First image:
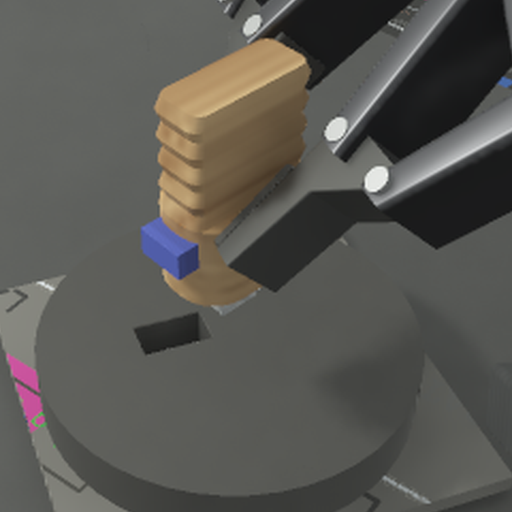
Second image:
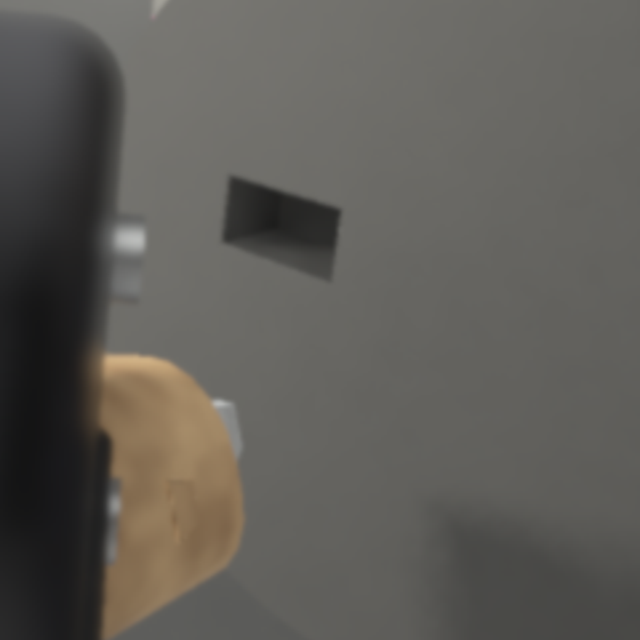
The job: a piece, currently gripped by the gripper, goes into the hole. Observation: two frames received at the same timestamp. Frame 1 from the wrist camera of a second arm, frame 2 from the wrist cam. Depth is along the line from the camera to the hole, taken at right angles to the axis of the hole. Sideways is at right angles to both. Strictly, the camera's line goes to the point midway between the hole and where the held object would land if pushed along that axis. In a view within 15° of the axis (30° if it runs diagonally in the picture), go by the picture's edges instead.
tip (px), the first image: (232, 299)
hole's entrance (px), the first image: (172, 332)
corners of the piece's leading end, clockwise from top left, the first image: (208, 304), (241, 283), (255, 294), (223, 315)
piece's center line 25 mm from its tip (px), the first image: (233, 211)
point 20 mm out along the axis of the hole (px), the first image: (171, 270)
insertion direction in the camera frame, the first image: [0.03, 0.74, 0.68]
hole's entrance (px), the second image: (277, 227)
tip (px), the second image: (203, 422)
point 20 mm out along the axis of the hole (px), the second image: (167, 257)
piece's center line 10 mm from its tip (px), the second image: (135, 453)
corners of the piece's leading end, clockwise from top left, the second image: (168, 398), (233, 402), (242, 447), (176, 440)
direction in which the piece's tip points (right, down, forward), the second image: [0.72, -0.12, 0.68]
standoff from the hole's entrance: 21.8 mm
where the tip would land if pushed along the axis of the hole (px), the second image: (321, 368)
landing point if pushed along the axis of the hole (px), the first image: (230, 367)
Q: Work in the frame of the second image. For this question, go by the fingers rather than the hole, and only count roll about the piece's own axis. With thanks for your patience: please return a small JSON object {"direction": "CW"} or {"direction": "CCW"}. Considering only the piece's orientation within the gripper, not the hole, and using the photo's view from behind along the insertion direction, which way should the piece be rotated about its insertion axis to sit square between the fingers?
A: {"direction": "CW"}
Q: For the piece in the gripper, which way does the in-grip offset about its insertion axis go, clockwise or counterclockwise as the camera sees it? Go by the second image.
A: counterclockwise
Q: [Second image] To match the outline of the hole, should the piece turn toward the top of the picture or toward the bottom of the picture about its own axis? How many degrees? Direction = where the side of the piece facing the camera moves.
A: 21° down
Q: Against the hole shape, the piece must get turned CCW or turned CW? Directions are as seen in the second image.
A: CW
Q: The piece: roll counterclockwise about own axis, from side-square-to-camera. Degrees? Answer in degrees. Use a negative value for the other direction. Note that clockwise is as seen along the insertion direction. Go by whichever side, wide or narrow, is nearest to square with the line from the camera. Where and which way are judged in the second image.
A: -20
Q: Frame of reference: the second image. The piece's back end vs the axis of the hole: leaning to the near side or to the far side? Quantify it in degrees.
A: 1° to the far side
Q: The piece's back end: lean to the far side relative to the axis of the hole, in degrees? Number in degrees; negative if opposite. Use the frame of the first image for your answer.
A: -1
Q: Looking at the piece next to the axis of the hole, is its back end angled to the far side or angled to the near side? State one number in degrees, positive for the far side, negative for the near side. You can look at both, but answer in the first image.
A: -1
